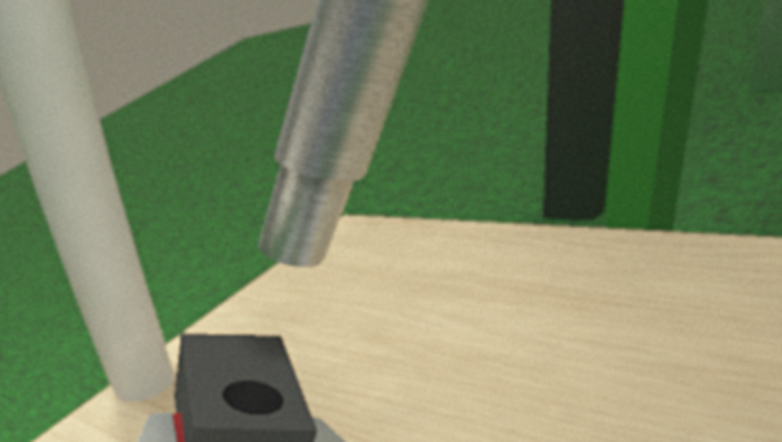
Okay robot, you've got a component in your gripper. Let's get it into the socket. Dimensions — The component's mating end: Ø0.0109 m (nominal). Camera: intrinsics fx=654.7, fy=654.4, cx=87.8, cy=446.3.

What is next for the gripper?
Tilt the component's back end 6 degrees to the left, pivoting on its leading end. Shift the component 1.5 mm to the left and 1.9 mm nearer to the camera. Then push it straight in.
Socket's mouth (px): (252, 397)
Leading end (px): (290, 252)
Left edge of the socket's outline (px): (222, 391)
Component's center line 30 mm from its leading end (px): (359, 40)
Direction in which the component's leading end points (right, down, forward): [-0.10, 0.75, 0.66]
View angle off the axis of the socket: 56 degrees
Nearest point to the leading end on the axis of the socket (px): (280, 256)
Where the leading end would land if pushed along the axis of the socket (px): (261, 392)
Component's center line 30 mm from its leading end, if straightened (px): (335, 37)
